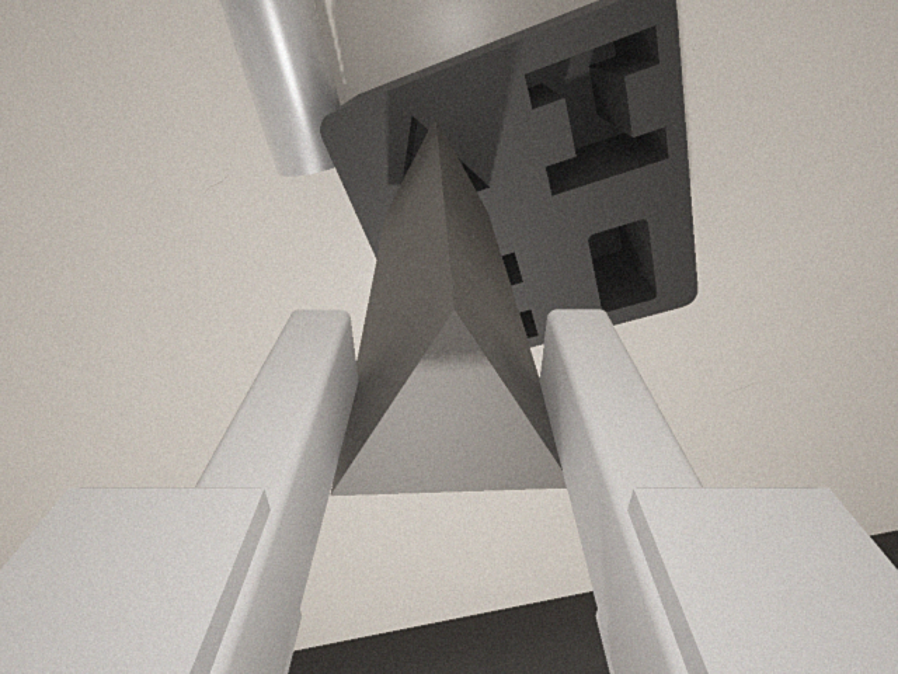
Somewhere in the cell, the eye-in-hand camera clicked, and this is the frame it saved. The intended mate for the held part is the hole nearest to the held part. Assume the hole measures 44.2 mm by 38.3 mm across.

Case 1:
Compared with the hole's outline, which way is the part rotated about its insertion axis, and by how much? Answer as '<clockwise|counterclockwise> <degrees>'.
clockwise 19
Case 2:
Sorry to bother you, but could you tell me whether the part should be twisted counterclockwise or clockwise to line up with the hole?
Counterclockwise
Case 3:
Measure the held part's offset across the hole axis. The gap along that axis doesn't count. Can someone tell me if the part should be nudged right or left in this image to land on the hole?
It should be nudged left.
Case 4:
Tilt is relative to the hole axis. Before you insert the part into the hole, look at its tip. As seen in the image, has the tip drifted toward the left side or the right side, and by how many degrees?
The left side, 3 degrees
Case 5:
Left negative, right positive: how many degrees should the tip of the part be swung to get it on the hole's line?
3°
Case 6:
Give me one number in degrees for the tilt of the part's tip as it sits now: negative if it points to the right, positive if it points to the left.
+3°
